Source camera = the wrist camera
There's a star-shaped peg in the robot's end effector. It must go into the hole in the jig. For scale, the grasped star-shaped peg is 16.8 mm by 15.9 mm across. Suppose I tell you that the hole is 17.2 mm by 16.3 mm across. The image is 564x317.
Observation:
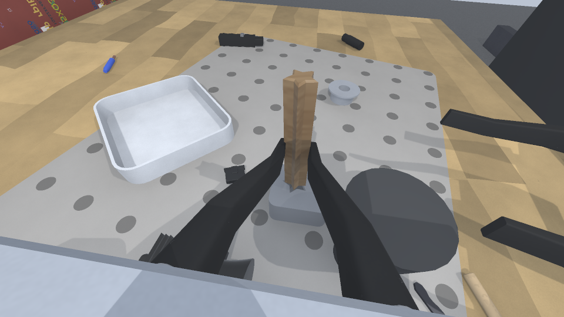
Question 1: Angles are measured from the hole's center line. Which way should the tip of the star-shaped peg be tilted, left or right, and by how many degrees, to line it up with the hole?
Left, 3 degrees

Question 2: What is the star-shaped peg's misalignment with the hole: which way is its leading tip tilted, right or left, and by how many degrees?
Right, 3 degrees

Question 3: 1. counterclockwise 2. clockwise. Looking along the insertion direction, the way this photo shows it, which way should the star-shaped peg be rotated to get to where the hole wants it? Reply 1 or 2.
2

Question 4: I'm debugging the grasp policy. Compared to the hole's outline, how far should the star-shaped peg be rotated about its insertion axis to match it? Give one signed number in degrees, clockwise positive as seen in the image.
14°
